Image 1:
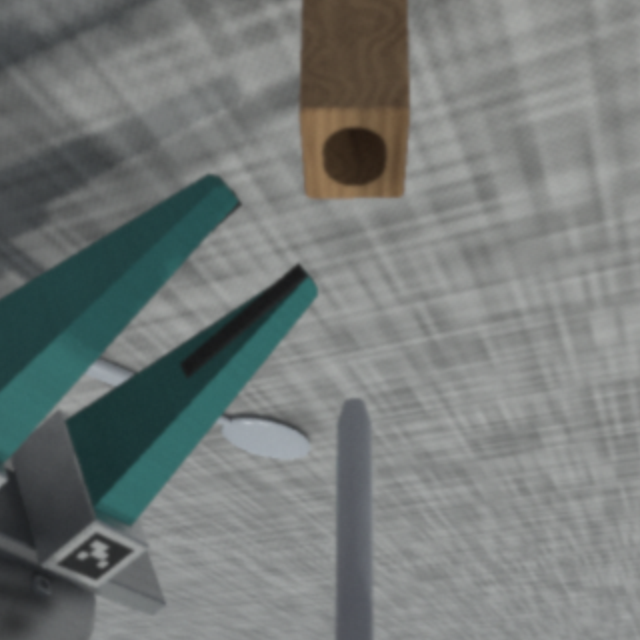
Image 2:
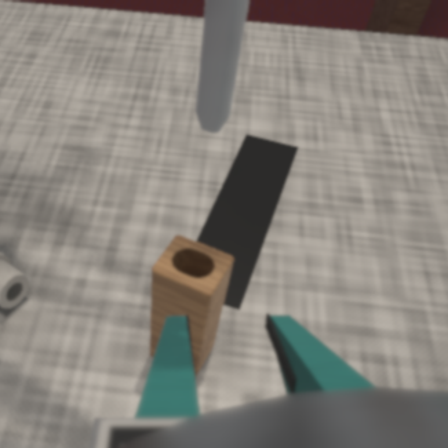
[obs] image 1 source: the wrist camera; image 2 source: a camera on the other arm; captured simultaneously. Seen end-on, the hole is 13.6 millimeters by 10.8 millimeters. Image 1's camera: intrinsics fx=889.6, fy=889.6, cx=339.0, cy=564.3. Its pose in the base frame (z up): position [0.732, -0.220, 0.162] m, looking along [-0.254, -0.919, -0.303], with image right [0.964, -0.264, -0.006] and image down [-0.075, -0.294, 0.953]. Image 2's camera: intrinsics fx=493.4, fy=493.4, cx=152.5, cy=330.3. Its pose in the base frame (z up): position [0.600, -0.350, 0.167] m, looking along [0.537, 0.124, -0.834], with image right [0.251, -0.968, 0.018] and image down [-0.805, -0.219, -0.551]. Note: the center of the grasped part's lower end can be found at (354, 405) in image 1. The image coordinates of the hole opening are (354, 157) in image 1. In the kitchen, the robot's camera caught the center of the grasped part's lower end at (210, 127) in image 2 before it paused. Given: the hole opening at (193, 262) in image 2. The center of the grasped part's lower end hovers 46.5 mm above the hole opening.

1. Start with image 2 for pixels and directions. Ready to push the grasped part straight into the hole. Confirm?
Yes. It's lined up and straight, so guide it straight in.
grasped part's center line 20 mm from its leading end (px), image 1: (354, 528)
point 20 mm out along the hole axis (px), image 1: (354, 258)
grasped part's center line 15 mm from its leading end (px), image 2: (219, 62)
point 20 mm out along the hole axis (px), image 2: (199, 214)
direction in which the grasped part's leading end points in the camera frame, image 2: [-0.02, 0.55, 0.83]
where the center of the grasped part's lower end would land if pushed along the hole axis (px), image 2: (193, 262)
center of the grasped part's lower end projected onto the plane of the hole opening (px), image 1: (354, 157)
